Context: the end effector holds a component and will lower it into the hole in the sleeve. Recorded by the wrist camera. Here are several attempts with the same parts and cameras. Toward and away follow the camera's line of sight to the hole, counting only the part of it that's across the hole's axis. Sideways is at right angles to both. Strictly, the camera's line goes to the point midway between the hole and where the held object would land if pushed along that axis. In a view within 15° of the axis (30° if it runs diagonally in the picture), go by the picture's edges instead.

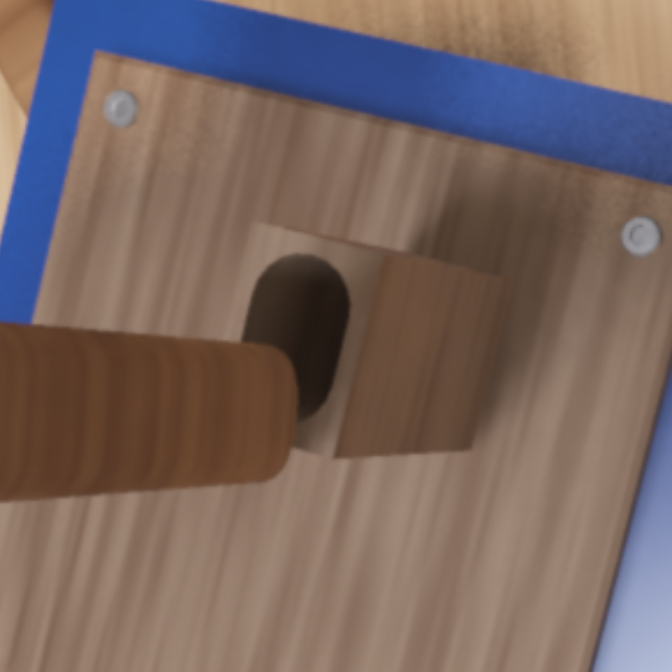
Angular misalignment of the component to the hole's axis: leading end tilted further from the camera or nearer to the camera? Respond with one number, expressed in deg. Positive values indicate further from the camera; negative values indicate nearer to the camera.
1.4
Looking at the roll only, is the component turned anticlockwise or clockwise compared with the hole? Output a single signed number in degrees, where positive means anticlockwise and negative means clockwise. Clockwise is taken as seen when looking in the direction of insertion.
10.2

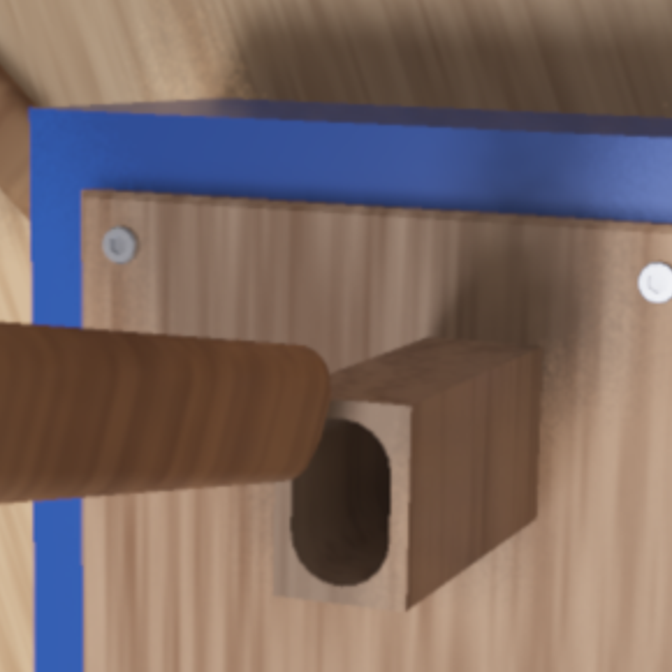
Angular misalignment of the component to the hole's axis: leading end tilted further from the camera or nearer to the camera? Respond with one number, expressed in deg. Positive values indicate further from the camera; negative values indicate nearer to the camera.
4.8
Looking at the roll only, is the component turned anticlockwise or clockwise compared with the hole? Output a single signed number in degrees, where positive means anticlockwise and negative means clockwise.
-10.6

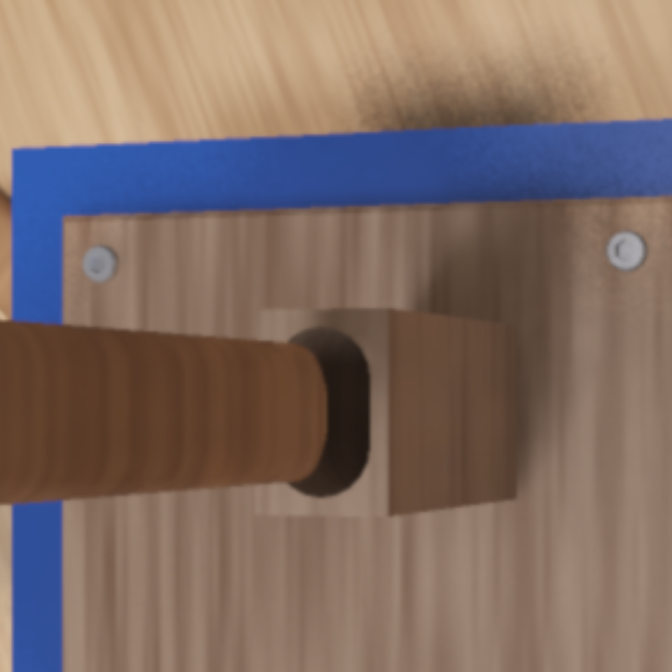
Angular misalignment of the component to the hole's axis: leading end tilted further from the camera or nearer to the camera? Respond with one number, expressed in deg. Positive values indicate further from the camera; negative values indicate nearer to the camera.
0.0
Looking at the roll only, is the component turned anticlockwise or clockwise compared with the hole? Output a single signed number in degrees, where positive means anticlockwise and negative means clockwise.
0.0
